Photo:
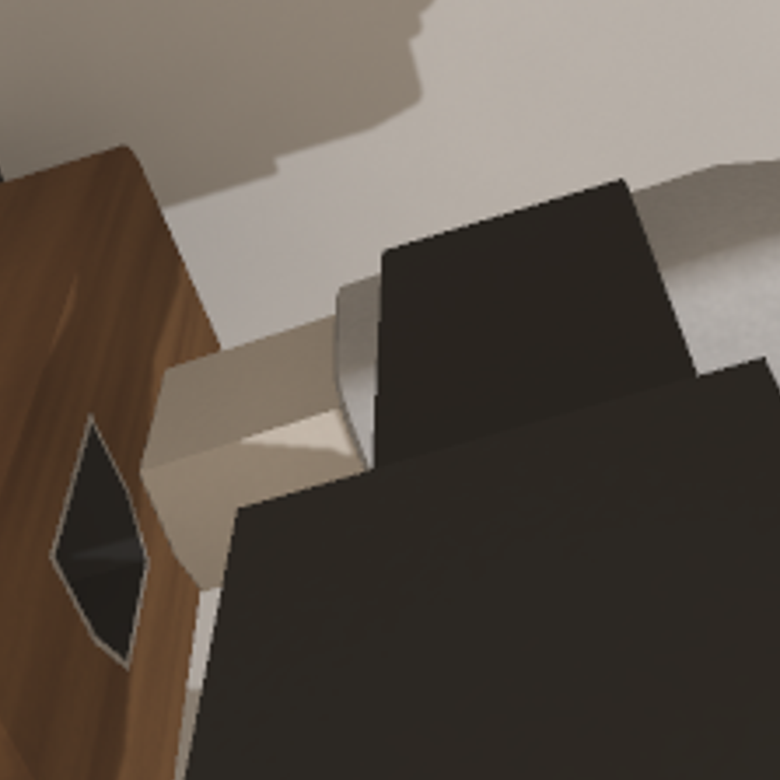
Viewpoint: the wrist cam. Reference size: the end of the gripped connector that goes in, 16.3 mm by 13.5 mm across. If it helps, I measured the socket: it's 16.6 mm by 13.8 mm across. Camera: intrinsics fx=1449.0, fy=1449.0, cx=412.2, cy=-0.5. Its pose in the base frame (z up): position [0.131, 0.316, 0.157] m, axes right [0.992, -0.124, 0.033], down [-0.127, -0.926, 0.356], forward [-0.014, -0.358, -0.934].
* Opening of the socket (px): (105, 548)
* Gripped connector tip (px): (179, 485)
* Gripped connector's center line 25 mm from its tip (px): (458, 396)
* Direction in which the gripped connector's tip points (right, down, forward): [-0.95, 0.31, 0.04]
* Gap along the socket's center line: 6.9 mm
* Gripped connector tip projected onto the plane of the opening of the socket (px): (103, 507)
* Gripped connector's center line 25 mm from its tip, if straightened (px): (459, 403)

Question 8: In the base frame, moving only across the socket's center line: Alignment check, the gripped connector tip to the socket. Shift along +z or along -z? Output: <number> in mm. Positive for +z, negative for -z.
+3.1

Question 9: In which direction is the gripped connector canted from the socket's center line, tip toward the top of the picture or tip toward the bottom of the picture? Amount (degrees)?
1.4 degrees down

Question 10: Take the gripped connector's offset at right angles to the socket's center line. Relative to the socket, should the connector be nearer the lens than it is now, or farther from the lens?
Nearer

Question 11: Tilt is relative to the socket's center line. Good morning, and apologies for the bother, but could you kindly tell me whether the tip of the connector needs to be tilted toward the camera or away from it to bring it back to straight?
Away

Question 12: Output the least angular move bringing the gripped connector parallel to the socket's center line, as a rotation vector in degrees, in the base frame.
[0, -2, 0]

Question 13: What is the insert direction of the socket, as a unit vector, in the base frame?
[-0.98, -0.19, 0.00]

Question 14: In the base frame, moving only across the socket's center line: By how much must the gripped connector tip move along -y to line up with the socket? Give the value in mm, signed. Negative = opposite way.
+1.7
